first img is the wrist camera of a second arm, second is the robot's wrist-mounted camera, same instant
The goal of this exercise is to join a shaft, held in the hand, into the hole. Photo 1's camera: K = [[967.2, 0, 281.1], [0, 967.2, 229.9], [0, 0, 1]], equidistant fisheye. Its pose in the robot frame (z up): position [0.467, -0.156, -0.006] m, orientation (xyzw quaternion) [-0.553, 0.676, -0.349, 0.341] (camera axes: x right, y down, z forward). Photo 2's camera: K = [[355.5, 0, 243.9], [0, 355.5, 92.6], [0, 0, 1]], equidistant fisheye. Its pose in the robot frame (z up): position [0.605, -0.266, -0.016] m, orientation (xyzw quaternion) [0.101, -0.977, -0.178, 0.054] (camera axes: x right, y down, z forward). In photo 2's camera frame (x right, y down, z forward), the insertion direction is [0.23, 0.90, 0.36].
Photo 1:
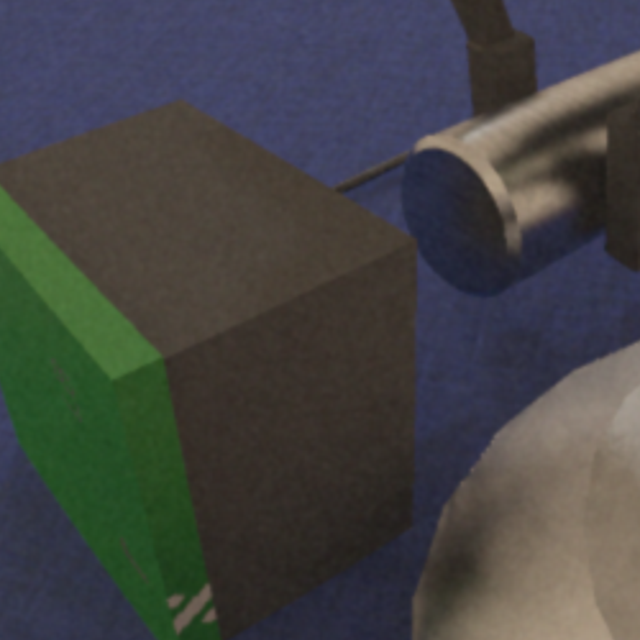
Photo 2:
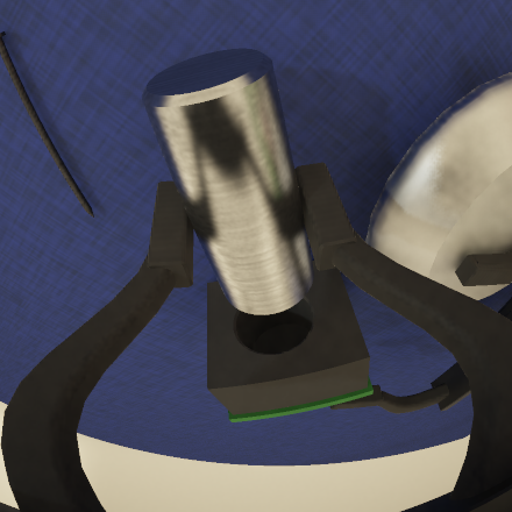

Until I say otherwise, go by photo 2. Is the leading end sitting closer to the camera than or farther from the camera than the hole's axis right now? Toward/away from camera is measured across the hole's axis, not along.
closer
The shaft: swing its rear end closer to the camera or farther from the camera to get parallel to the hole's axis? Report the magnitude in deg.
0.0 degrees
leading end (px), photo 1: (451, 221)
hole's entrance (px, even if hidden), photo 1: (287, 304)
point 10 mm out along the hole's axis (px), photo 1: (347, 276)
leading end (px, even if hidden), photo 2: (268, 279)
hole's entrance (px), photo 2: (273, 319)
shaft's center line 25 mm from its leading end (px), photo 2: (247, 213)
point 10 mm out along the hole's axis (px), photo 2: (267, 303)
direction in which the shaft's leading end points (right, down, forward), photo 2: [0.23, 0.90, 0.36]
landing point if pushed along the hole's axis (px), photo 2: (284, 326)
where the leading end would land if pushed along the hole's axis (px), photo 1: (298, 293)
